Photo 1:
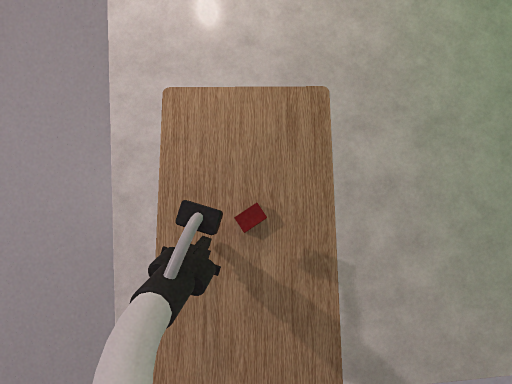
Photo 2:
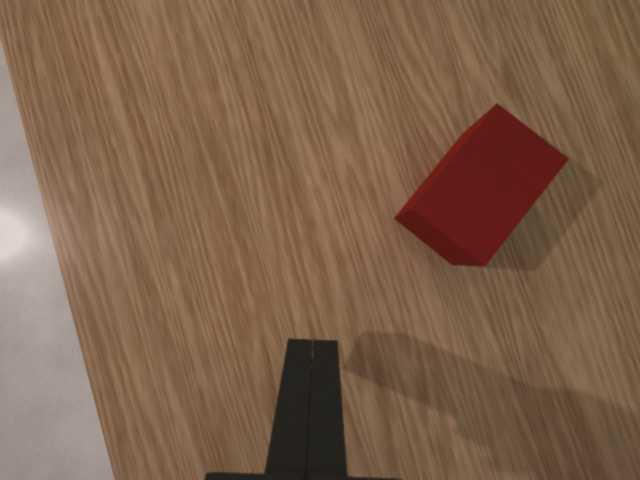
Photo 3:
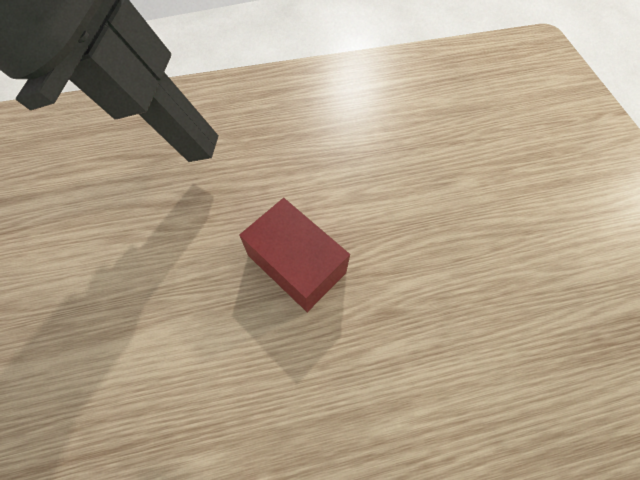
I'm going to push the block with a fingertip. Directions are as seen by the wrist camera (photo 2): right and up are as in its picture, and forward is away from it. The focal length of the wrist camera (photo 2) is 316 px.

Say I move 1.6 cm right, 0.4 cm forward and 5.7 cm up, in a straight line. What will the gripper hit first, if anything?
Nothing
